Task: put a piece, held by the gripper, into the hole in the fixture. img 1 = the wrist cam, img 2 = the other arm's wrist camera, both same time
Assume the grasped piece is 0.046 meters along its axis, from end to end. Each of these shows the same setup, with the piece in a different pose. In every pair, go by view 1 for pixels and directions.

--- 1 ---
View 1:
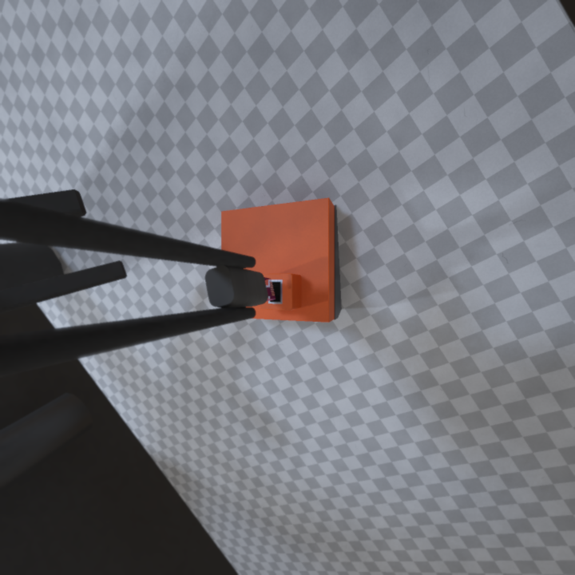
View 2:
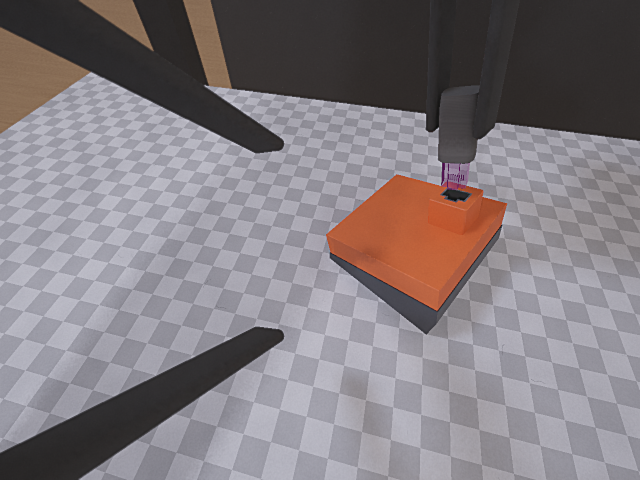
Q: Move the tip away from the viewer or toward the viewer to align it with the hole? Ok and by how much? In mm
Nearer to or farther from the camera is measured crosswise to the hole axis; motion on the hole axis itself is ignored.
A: 1.3 mm toward
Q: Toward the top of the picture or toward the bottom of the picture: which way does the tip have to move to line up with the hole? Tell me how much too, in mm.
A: 1.0 mm down
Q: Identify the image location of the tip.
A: [268, 290]
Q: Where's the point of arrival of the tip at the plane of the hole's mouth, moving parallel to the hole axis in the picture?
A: [273, 290]

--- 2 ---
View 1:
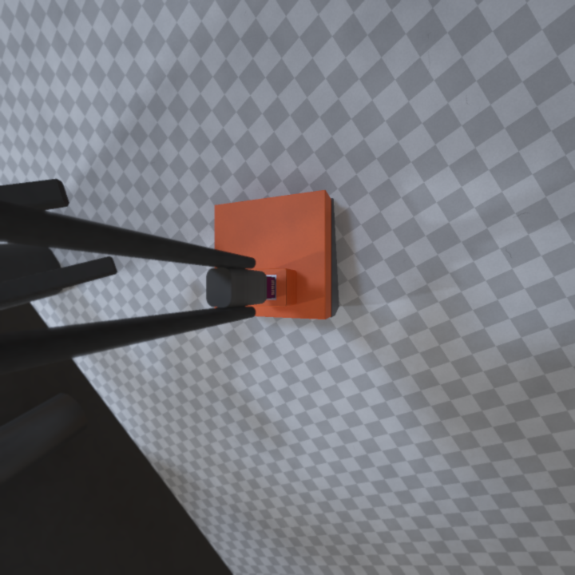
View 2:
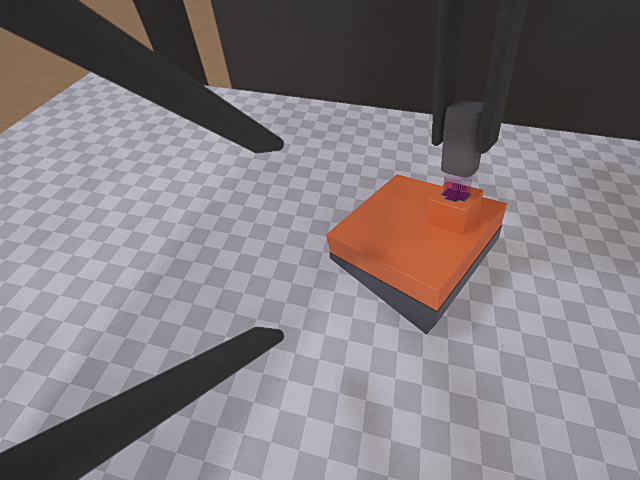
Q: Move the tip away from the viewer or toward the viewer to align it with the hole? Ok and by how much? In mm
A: 0.0 mm
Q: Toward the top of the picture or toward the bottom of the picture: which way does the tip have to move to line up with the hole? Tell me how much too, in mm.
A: 0.0 mm
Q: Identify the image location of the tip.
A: [269, 287]
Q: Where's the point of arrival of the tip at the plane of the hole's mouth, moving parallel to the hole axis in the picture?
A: [269, 287]

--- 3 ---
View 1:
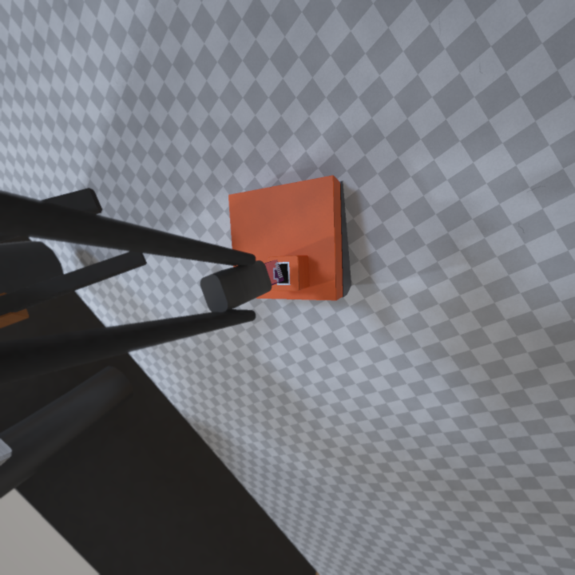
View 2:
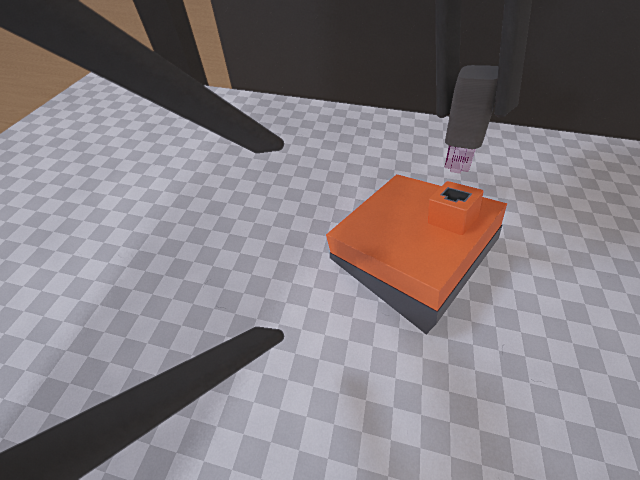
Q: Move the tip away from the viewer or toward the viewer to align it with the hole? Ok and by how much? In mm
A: 3.3 mm away
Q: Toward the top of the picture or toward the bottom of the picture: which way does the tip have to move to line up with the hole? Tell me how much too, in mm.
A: 1.9 mm down
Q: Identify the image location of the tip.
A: [275, 271]
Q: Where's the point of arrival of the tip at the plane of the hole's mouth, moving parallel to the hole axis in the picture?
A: [287, 269]

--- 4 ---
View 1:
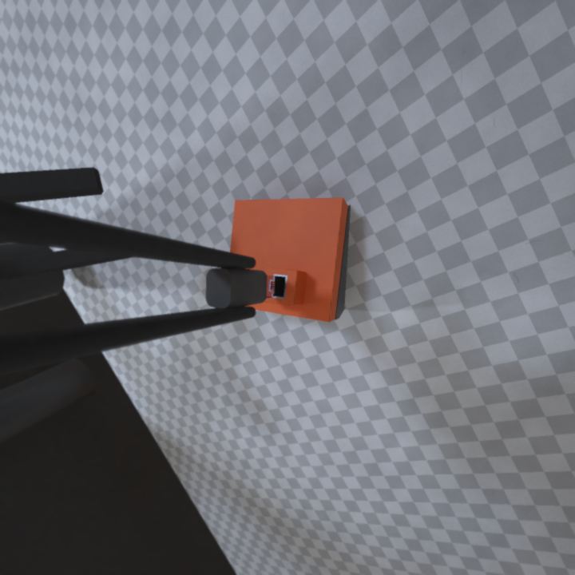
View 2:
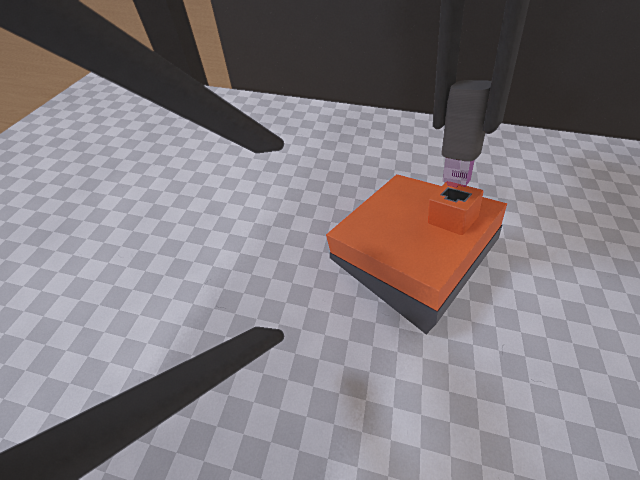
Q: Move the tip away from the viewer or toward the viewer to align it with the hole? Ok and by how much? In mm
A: 1.8 mm toward
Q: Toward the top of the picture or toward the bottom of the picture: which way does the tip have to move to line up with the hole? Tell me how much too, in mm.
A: 0.2 mm down
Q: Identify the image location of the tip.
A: [269, 286]
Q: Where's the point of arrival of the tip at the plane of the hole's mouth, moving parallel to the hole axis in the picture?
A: [276, 286]
